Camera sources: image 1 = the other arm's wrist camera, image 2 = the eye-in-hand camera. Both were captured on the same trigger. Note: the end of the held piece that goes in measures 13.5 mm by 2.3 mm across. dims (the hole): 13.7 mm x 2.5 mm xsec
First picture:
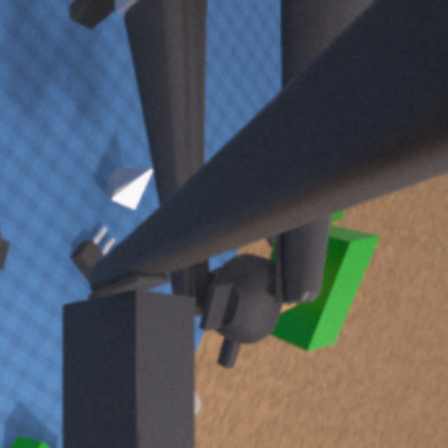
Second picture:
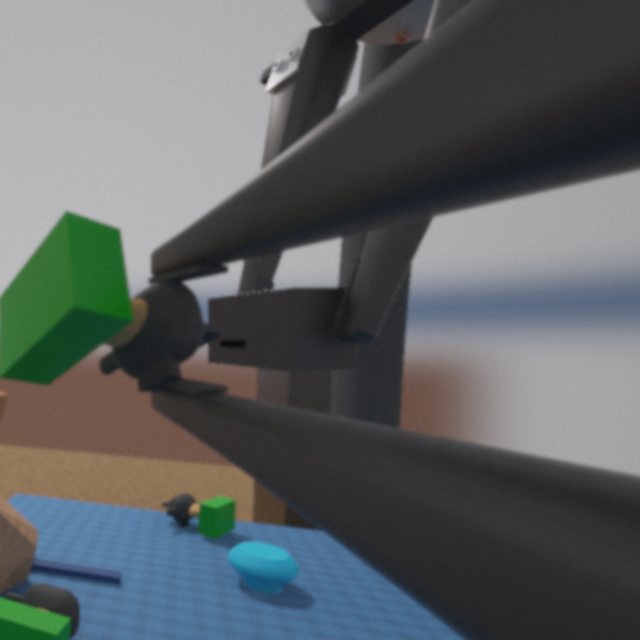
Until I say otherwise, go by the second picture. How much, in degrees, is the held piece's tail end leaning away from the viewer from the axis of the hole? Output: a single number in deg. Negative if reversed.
-13
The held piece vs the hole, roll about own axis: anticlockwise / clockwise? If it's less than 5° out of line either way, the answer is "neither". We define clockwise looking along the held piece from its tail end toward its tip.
anticlockwise
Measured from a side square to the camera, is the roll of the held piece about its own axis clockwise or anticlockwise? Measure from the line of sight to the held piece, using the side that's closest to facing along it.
anticlockwise
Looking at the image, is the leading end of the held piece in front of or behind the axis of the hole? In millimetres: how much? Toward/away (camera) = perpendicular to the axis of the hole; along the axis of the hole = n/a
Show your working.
The second picture: tip at [202, 342], hole at [232, 343]
The first picture: tip at [206, 308], hole at [140, 407]
Let g be the gap along the axis, d the offset away from the second picture's camera, and s the offset downward in the second picture
s ≈ -0.5 mm
In the second picture it looks 7.1 mm out along the axis: 0.83 g + 0.56 d = 7.1
In the first picture it looks -27.0 mm across the axis (down is positive): 0.99 d - 0.1 s = -27.0
Solving: g = 27.0 mm, d = -27.3 mm
Final answer: 27.3 mm in front
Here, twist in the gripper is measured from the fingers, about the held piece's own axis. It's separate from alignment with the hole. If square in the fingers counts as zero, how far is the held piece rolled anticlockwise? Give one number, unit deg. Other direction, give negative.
26
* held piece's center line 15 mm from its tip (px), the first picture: [245, 299]
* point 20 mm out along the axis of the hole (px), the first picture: [187, 405]
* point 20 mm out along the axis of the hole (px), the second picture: [174, 345]
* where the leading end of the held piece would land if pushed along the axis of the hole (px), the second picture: [294, 340]
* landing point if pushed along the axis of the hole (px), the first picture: [144, 300]
